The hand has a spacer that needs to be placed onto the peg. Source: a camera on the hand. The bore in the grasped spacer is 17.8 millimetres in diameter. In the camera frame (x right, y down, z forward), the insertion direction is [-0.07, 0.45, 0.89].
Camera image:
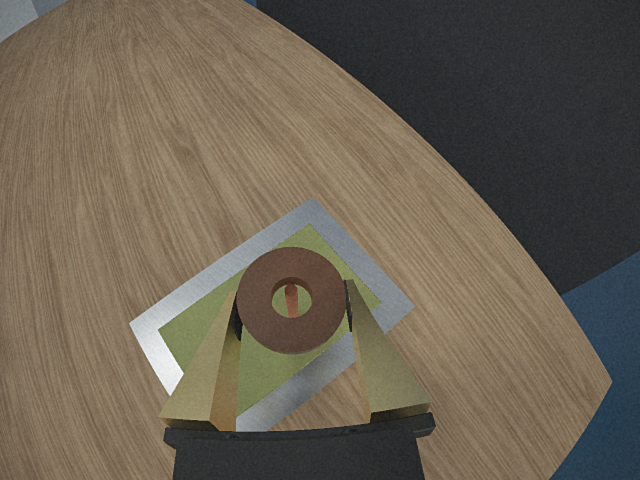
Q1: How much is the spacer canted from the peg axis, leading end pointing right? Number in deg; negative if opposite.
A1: -1

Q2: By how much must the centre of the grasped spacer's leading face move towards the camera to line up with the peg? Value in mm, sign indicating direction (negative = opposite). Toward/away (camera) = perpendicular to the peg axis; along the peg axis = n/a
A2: -7.0

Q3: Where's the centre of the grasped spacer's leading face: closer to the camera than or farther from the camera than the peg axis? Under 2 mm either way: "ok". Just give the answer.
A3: closer
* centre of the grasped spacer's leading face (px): (291,303)
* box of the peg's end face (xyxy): [284, 284, 297, 296]
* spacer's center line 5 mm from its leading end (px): (291,300)
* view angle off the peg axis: 18 degrees
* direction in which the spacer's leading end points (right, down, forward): [-0.09, 0.45, 0.89]
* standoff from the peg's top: 3.1 mm
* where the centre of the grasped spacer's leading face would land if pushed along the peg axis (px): (291,304)
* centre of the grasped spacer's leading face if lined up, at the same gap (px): (290,288)
